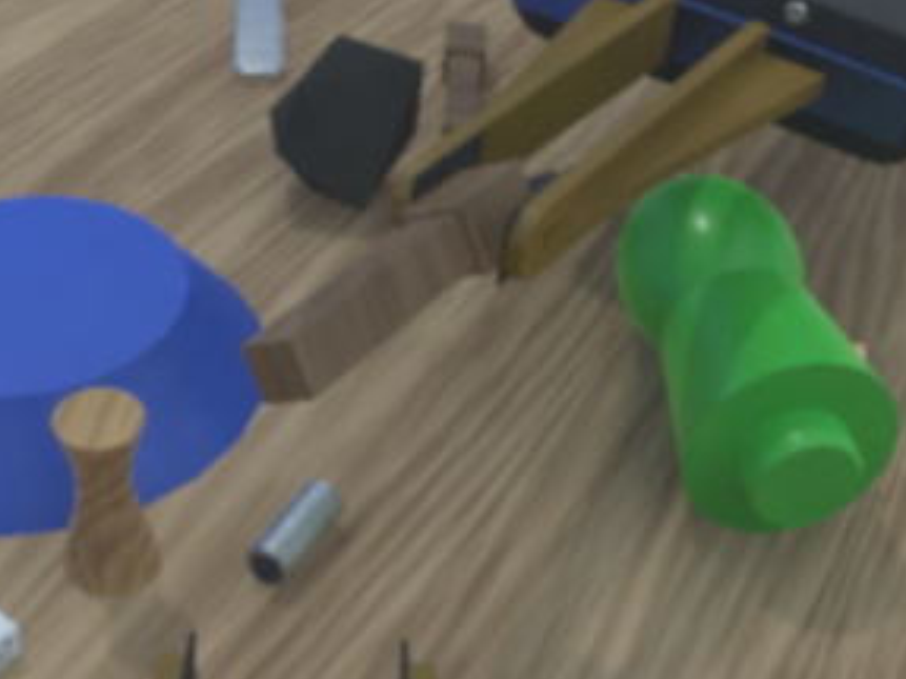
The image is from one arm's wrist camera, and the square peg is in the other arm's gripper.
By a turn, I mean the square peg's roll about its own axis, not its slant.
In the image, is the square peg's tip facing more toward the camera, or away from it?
toward

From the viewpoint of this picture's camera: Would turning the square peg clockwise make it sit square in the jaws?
yes

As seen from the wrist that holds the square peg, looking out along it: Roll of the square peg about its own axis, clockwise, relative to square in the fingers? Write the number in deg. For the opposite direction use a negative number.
30.6

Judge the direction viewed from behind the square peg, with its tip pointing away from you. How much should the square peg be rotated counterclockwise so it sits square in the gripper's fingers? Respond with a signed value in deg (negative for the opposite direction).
30.6
